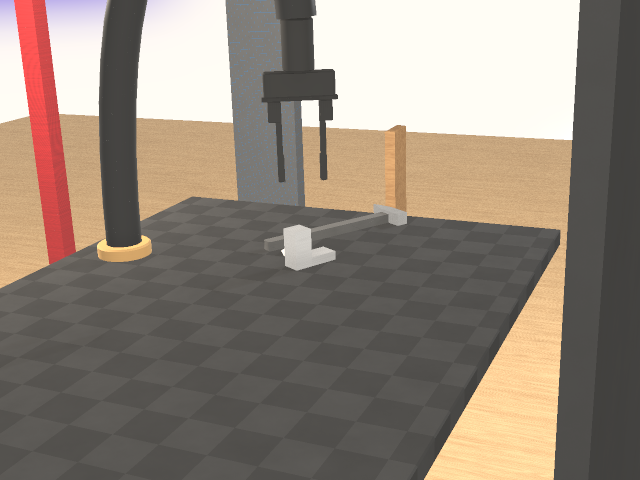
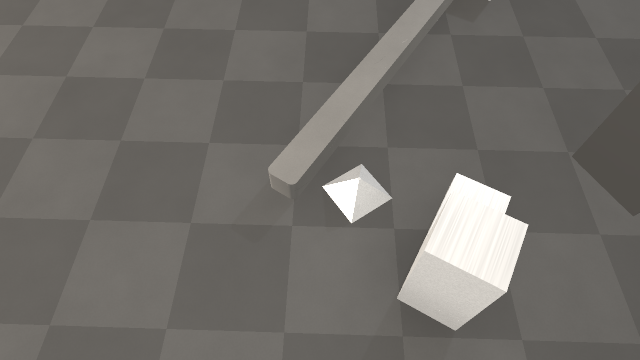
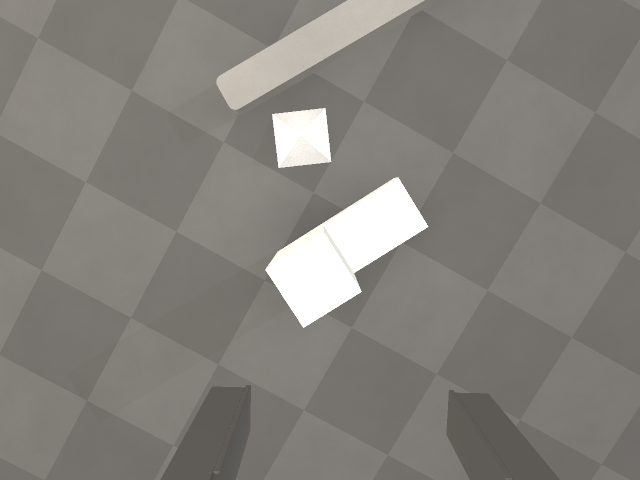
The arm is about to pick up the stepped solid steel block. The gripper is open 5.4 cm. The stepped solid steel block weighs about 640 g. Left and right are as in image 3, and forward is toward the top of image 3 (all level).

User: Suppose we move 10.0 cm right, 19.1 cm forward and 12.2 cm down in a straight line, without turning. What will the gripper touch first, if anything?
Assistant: Nothing
